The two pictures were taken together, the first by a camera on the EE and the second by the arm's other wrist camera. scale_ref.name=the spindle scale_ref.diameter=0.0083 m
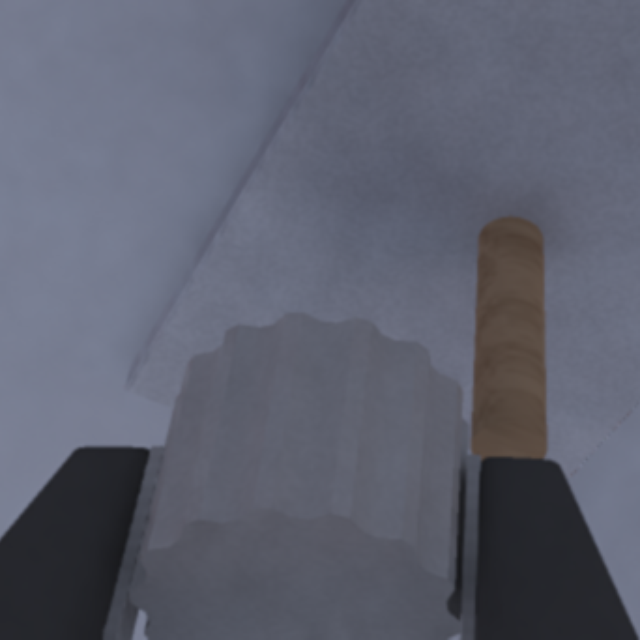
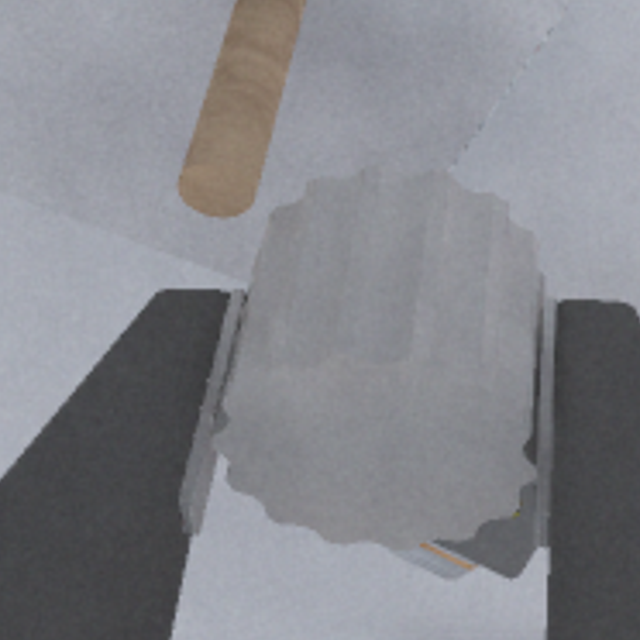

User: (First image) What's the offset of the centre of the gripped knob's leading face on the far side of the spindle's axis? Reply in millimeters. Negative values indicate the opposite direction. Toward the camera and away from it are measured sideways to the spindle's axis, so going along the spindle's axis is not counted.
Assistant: -6

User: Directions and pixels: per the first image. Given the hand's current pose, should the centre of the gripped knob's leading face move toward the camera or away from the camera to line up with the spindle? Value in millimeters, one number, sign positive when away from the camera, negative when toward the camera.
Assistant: 6

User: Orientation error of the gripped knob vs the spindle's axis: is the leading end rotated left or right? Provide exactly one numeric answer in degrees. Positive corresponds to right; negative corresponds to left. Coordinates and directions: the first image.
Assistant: 0

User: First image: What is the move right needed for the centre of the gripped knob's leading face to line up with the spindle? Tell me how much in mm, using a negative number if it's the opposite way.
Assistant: 20
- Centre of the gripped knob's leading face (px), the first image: (322, 415)
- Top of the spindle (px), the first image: (508, 448)
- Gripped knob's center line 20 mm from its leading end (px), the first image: (299, 583)
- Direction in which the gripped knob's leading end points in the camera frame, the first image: [0.05, -0.60, 0.80]
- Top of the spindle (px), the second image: (216, 190)
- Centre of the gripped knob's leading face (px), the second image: (401, 267)
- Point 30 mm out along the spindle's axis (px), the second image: (144, 440)
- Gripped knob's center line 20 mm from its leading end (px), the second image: (378, 430)
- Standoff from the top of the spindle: 3 mm
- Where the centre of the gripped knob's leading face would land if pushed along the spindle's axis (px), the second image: (404, 246)
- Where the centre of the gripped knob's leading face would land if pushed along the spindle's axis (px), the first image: (325, 394)
